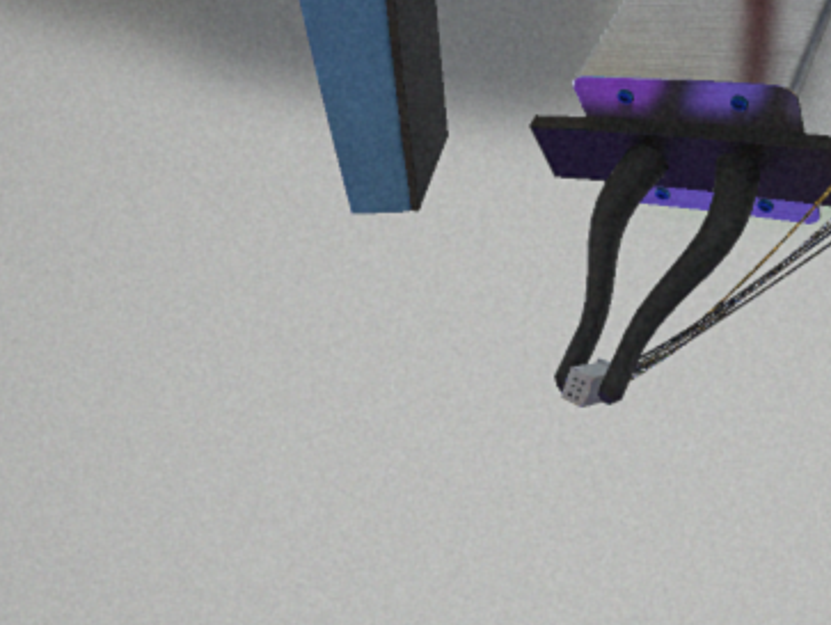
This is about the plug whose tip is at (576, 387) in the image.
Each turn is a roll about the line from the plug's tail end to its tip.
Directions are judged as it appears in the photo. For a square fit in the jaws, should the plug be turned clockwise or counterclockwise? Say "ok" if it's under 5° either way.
Counterclockwise
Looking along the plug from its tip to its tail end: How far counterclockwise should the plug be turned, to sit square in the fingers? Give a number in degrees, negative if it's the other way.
14
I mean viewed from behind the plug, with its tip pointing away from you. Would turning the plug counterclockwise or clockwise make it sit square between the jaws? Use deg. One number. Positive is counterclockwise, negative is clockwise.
-14
